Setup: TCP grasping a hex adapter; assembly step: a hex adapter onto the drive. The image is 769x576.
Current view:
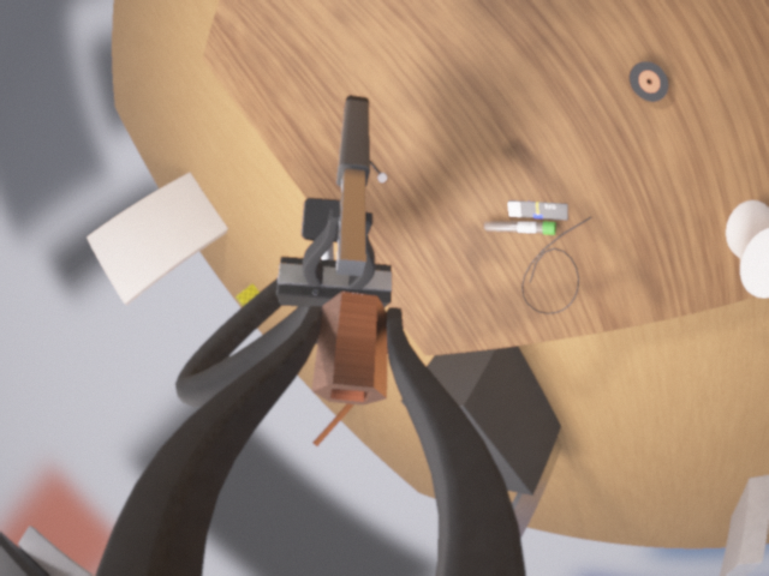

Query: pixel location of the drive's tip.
(350, 268)
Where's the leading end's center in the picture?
(355, 309)
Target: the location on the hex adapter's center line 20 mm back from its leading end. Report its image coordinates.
(352, 355)
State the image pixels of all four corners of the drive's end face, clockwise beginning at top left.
(338, 259), (366, 261), (361, 276), (336, 274)
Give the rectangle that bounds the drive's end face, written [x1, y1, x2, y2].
[336, 259, 366, 276]
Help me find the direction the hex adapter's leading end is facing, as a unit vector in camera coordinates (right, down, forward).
[0.02, -0.81, 0.59]
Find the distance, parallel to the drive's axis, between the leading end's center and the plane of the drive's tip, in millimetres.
28 mm
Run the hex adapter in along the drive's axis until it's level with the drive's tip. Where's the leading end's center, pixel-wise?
(356, 252)
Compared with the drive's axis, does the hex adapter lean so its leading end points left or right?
right
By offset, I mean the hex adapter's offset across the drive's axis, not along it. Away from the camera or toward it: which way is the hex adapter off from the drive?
toward
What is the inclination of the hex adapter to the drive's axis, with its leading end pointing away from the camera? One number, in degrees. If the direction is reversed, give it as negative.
6
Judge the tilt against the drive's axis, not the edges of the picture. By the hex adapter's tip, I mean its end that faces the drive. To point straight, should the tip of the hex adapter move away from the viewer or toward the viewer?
toward
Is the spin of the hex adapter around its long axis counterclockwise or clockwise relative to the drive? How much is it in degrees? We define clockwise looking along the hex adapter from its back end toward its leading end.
1° counterclockwise
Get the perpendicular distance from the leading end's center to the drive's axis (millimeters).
12
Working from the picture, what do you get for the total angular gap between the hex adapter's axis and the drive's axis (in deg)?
7
